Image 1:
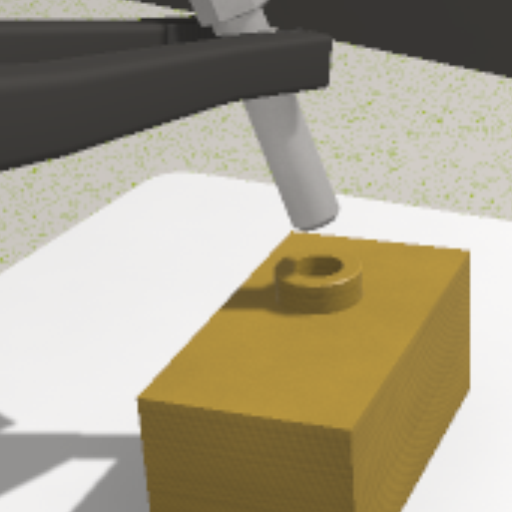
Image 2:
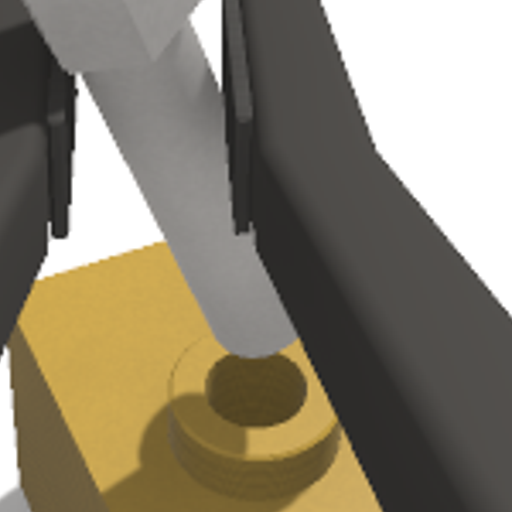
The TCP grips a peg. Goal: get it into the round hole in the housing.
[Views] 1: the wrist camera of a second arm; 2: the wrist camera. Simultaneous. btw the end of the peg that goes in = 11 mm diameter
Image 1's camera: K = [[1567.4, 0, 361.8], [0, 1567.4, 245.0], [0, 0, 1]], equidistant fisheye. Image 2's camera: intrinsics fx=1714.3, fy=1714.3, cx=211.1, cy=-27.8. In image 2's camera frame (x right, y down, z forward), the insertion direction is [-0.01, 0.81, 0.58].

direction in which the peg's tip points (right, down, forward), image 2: [0.28, 0.68, 0.68]

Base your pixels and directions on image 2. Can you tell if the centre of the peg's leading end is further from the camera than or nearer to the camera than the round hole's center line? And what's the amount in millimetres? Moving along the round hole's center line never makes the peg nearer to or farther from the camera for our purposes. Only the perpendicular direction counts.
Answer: 0.3 mm further
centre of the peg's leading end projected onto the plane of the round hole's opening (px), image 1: [320, 266]
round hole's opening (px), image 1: [317, 266]
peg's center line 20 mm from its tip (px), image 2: [212, 209]
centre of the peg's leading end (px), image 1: [318, 223]
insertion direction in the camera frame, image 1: [0.03, 0.91, 0.41]
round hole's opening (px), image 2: [256, 387]
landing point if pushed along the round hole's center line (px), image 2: [261, 385]

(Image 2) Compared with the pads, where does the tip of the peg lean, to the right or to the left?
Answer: right
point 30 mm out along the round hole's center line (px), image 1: [311, 137]

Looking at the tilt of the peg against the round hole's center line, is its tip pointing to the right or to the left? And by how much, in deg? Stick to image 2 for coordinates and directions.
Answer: 16° right

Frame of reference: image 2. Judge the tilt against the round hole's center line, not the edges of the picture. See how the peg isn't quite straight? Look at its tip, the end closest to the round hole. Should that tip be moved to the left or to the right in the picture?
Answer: Left
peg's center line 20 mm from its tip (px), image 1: [285, 139]
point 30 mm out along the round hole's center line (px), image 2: [263, 185]
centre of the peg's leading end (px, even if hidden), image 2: [263, 319]
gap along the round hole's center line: 10.4 mm

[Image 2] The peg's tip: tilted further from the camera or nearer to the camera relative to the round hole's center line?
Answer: further

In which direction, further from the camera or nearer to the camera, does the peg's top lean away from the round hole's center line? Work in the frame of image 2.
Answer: nearer

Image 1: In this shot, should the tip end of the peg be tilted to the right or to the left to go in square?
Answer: It should be tilted to the left.
